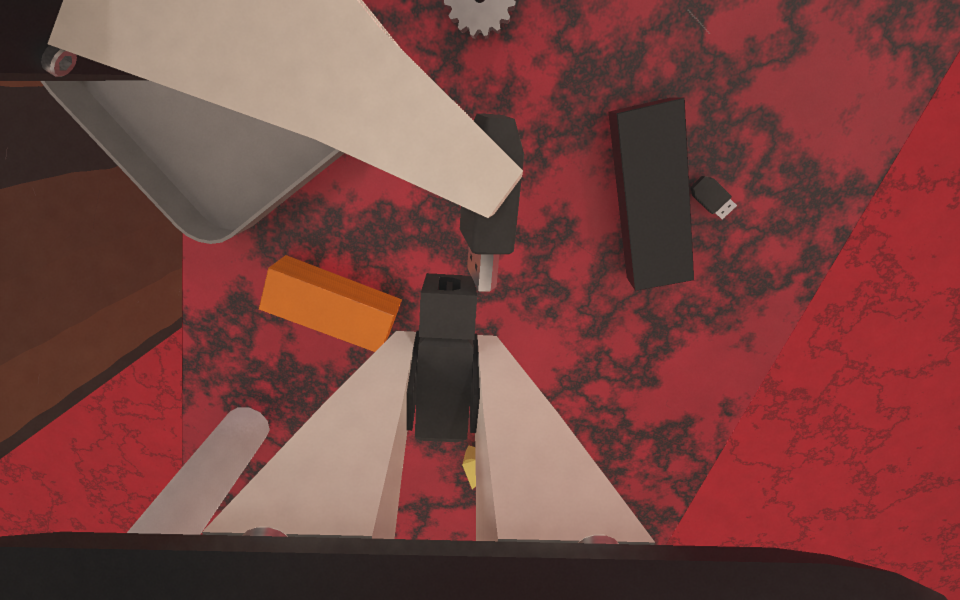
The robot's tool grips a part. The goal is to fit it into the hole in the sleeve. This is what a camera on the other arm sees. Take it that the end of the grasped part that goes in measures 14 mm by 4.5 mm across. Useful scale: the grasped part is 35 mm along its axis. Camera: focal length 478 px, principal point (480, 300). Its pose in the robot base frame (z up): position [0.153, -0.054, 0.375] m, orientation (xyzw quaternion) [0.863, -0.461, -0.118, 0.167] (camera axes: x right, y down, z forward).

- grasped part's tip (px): (482, 279)
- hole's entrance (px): (449, 283)
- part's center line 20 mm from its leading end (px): (488, 192)
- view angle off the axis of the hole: 78°
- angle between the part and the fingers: 58°
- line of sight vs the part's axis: 68°
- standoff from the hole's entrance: 2.2 mm
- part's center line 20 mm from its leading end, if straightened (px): (488, 190)
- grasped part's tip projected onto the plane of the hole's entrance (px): (481, 288)
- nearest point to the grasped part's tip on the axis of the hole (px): (450, 274)
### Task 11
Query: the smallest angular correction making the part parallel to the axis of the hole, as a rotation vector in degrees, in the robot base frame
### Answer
[-5, 9, 1]
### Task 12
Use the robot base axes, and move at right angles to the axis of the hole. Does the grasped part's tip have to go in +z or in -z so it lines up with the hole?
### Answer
-z
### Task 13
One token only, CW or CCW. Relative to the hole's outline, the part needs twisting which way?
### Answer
CW
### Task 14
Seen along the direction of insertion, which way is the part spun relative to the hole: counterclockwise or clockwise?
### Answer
It's spun counterclockwise.
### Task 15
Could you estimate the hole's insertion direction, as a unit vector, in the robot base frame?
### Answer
[-0.86, -0.49, 0.17]
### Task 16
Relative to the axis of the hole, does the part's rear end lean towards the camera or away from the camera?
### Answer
towards
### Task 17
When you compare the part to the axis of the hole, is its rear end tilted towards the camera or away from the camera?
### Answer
towards
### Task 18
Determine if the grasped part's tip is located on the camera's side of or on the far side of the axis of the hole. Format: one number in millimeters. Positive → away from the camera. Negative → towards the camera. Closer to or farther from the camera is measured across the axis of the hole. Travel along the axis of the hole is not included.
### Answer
-3.3
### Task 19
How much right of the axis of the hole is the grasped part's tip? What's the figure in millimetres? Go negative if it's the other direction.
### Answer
7.5
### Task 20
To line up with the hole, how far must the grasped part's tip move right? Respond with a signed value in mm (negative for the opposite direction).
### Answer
-7.5
